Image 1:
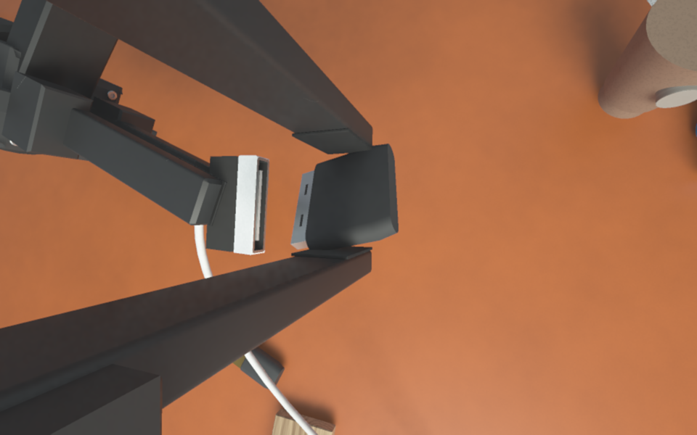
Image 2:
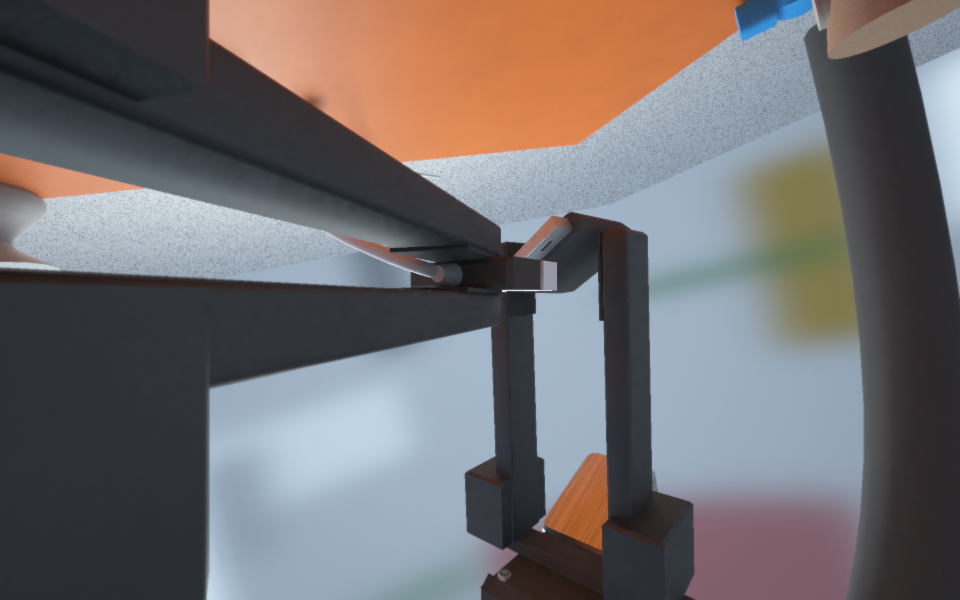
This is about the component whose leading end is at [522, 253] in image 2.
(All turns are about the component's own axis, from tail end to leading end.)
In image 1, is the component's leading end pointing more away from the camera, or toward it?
away
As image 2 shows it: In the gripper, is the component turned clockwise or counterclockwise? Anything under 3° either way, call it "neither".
counterclockwise
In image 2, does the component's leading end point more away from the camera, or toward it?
toward
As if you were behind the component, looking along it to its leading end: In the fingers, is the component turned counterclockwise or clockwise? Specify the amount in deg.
31° clockwise
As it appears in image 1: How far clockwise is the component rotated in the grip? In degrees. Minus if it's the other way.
+31
